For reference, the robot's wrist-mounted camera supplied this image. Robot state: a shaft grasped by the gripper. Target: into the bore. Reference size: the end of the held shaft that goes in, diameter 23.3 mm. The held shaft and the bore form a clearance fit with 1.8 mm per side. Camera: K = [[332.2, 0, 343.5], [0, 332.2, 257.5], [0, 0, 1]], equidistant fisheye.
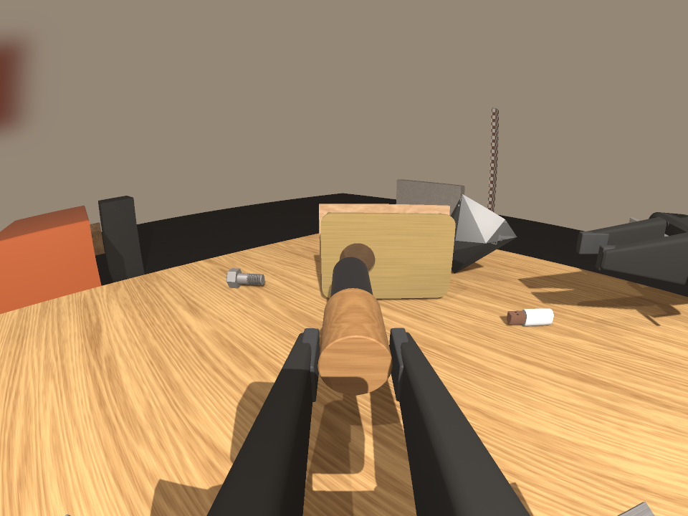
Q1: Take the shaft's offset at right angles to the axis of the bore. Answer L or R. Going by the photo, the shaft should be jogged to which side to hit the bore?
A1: R

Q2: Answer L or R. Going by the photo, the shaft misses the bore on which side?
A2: L

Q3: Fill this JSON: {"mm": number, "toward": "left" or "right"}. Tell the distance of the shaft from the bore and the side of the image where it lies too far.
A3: {"mm": 5.6, "toward": "left"}

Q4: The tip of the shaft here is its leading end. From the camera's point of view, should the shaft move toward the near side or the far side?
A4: Toward the far side.

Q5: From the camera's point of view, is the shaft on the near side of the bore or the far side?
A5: The near side.
